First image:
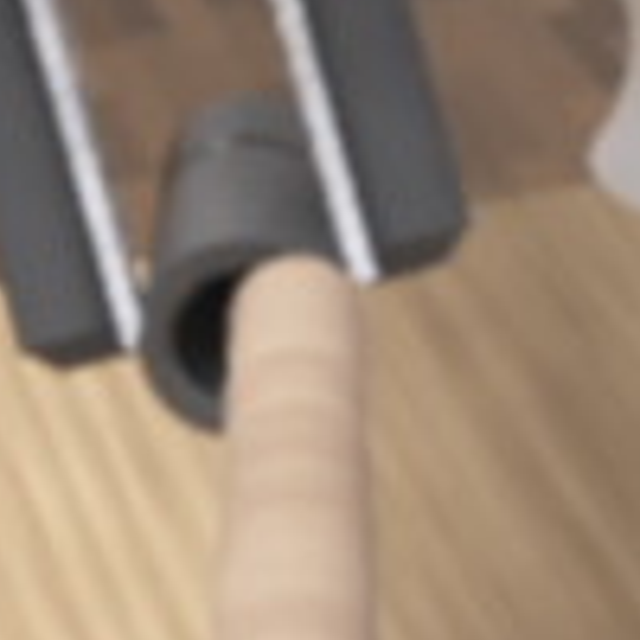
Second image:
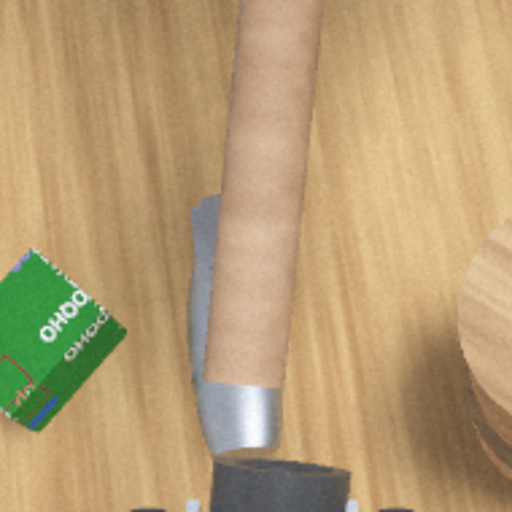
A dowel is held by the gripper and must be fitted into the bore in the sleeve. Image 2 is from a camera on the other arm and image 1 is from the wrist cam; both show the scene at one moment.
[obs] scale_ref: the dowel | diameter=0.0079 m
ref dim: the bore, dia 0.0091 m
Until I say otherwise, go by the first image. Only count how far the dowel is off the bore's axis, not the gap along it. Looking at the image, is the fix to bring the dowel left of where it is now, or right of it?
The fix is to bring it left.

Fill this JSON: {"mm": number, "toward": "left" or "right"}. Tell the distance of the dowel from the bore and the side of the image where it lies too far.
{"mm": 3.5, "toward": "right"}

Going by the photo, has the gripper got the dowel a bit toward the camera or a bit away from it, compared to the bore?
A bit toward the camera, 4.3 mm.
